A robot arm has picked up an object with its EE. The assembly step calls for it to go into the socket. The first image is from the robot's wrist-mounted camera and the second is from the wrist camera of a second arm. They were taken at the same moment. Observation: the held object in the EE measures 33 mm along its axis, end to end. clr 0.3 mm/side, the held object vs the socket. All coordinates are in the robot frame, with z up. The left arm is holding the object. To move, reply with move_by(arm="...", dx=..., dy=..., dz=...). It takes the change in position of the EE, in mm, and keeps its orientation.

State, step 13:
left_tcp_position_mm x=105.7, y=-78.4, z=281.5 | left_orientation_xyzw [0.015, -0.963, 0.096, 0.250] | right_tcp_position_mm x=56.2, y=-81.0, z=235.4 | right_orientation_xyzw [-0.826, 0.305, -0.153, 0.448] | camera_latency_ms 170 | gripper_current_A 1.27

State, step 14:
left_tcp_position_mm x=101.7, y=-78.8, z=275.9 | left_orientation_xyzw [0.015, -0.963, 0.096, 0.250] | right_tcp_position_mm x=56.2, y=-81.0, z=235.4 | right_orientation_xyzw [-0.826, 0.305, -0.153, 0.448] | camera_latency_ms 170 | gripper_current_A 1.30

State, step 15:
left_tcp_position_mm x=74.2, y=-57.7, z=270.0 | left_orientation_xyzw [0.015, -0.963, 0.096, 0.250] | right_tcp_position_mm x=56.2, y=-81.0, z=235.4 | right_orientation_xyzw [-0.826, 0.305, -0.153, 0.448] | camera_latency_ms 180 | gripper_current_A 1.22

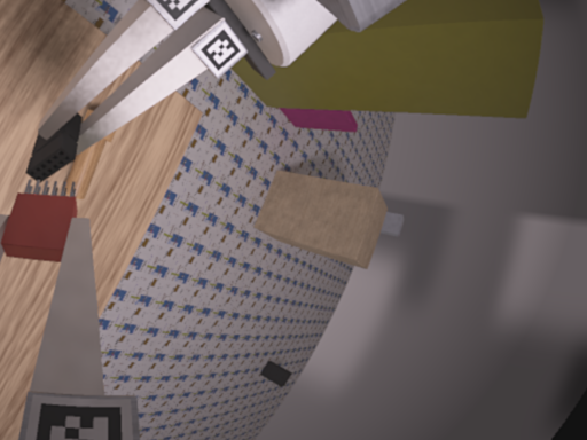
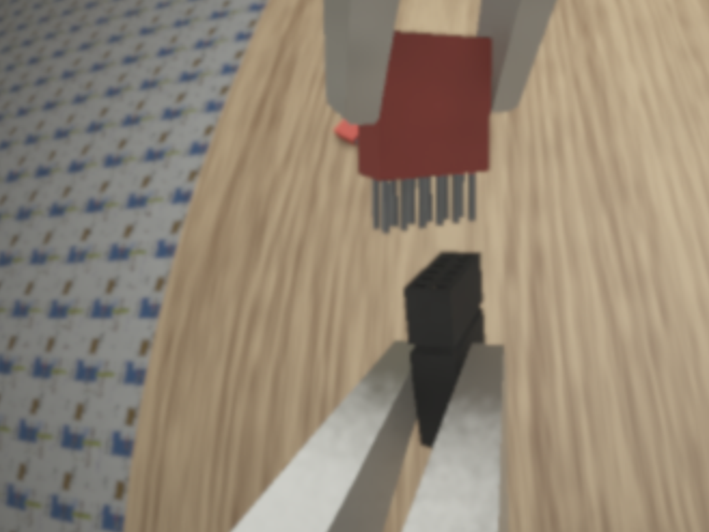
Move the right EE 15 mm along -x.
move_by(arm="right", dx=-15.0, dy=0.0, dz=0.0)
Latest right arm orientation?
[-0.826, 0.305, -0.153, 0.448]
